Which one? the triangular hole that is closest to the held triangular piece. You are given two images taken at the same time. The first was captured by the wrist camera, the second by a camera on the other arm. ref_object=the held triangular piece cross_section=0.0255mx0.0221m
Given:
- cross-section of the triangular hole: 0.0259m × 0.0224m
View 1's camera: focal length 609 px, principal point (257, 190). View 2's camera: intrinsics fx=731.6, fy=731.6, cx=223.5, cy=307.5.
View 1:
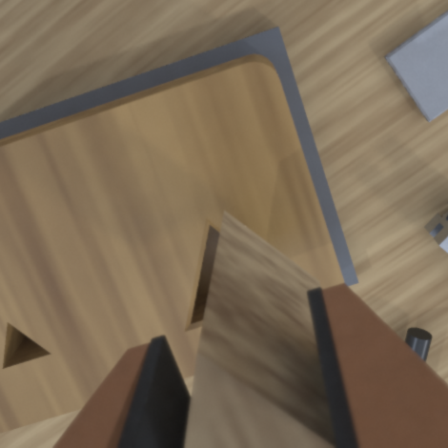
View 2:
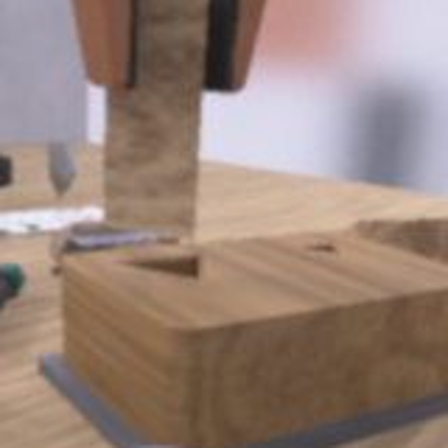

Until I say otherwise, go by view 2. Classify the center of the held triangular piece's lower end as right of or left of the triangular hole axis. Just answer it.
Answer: left

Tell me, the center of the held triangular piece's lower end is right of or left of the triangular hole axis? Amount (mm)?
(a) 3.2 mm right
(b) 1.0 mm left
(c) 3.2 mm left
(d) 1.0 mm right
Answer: c

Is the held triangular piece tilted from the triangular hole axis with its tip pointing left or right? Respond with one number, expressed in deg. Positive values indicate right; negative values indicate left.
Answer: -1

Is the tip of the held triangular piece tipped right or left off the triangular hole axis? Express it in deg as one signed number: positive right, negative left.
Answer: -1

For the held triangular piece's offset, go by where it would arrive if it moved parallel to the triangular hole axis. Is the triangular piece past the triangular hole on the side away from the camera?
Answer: No

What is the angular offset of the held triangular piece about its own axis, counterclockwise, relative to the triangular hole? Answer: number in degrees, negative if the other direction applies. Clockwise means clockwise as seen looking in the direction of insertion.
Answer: 3

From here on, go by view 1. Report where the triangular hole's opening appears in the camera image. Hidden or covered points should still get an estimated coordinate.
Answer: (230, 283)

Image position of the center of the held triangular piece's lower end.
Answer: (250, 271)

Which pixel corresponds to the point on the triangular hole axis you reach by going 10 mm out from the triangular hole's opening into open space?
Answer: (229, 302)

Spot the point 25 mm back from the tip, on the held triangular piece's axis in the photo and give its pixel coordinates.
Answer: (248, 329)

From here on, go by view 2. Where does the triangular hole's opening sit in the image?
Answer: (172, 264)

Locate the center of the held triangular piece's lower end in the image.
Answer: (161, 228)

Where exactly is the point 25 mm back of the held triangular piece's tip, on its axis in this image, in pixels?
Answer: (165, 127)

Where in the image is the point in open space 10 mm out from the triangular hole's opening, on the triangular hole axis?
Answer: (174, 228)

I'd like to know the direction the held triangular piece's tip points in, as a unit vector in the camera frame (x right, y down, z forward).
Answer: [-0.07, 0.95, 0.31]

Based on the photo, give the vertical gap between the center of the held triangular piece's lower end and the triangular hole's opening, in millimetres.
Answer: 11.6

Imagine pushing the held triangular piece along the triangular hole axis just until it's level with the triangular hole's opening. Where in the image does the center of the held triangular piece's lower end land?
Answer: (160, 272)

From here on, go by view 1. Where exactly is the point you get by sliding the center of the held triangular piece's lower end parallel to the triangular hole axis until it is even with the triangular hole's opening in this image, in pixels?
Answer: (251, 251)

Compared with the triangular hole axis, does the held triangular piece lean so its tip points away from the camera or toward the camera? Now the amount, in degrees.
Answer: 0 deg
